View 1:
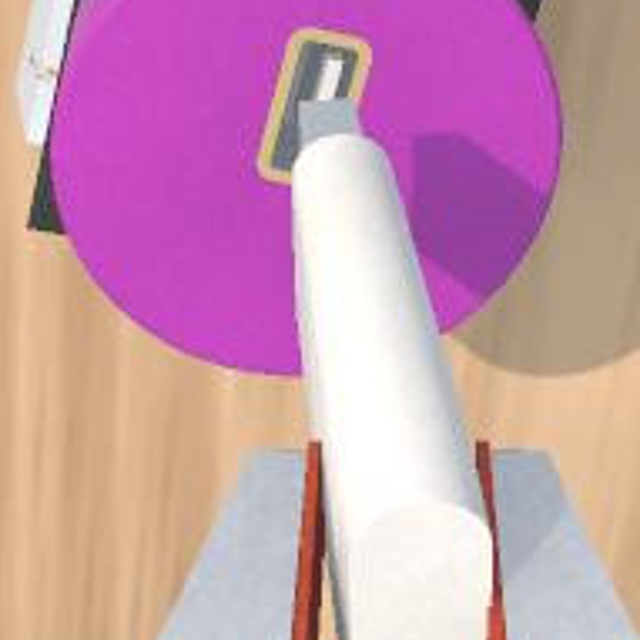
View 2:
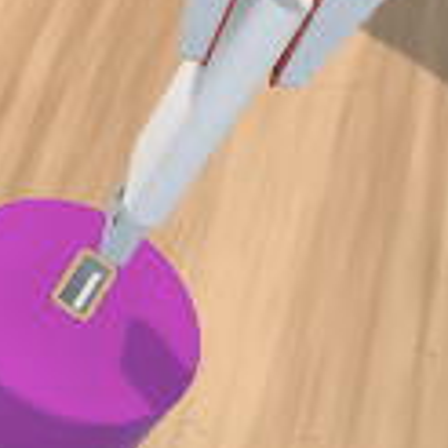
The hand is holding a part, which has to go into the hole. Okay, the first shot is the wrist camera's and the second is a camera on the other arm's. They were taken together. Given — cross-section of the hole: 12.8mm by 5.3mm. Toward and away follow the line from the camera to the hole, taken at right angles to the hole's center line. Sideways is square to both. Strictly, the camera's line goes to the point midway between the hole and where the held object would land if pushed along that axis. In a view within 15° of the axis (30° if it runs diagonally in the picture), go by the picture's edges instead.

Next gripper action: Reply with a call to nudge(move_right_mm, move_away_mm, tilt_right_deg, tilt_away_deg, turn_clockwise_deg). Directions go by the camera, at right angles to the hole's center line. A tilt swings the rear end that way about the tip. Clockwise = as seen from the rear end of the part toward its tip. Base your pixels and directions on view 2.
nudge(0.0, -0.2, 0, 3, 16)
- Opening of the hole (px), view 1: [313, 110]
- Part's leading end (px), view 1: [327, 165]
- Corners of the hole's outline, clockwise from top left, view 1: [302, 38], [360, 51], [324, 178], [268, 167]
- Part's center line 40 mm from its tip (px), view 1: [393, 499]
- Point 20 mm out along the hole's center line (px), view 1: [337, 210]
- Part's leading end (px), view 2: [116, 235]
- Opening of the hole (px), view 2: [85, 283]
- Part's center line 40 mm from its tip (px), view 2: [247, 30]
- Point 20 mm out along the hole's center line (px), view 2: [137, 201]
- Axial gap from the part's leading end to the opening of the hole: 12.1 mm
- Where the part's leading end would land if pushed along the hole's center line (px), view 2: [85, 283]
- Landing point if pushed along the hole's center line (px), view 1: [314, 108]

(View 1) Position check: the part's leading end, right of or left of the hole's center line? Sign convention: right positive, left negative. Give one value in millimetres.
0.1

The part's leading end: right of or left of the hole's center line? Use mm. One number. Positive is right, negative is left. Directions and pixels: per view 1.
0.1

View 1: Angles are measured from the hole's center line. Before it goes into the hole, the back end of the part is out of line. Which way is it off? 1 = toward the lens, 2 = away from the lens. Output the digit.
2
